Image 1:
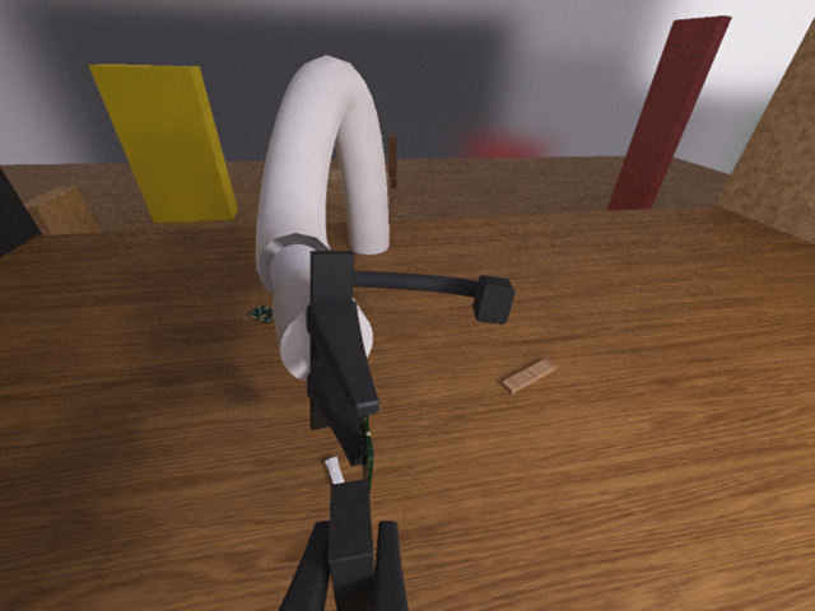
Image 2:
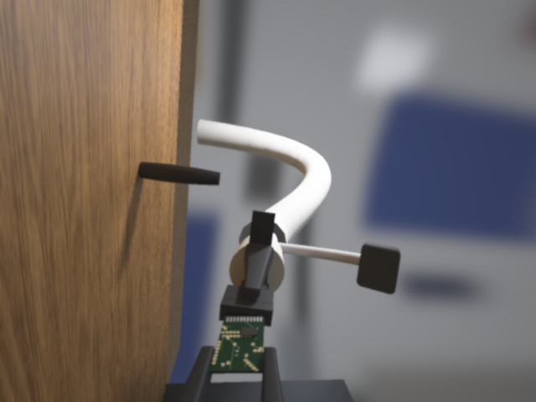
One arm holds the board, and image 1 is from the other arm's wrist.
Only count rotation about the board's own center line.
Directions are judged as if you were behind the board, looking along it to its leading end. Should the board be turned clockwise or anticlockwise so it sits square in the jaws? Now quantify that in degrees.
0°
